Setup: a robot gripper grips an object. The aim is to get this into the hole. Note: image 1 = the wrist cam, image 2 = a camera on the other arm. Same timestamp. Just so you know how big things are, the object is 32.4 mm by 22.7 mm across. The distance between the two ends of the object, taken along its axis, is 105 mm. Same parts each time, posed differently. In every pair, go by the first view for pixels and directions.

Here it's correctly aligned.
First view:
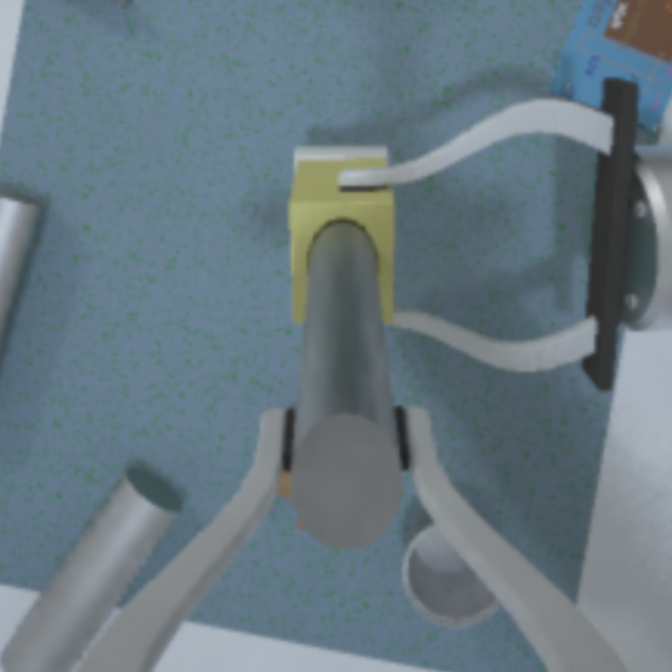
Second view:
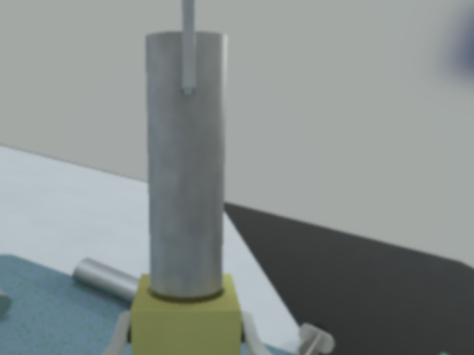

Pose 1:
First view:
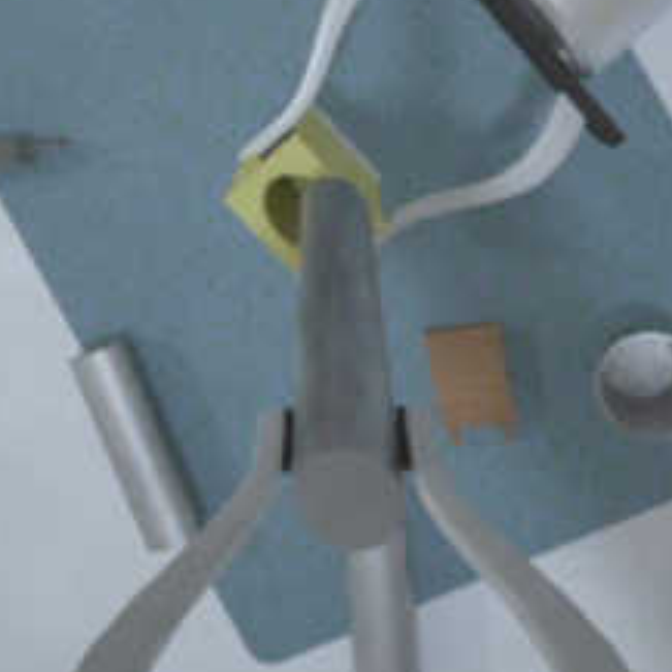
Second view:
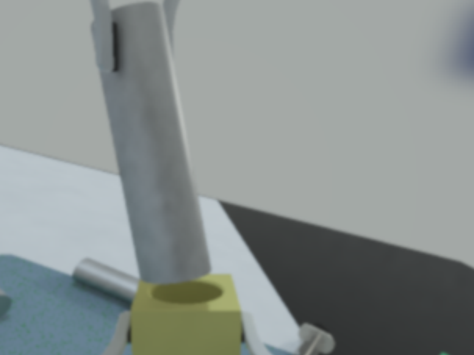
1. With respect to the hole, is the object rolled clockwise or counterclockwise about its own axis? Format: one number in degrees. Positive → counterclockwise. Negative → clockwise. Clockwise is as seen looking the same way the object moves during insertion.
-27
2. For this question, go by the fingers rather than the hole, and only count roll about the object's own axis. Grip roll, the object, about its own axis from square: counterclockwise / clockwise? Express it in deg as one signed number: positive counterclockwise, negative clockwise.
14
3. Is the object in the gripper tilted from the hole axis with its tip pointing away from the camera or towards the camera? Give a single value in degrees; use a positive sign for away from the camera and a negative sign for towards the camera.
-13
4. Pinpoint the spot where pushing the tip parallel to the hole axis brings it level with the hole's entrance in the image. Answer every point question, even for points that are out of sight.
(336, 205)
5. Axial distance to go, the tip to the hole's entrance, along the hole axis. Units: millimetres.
12.6 mm
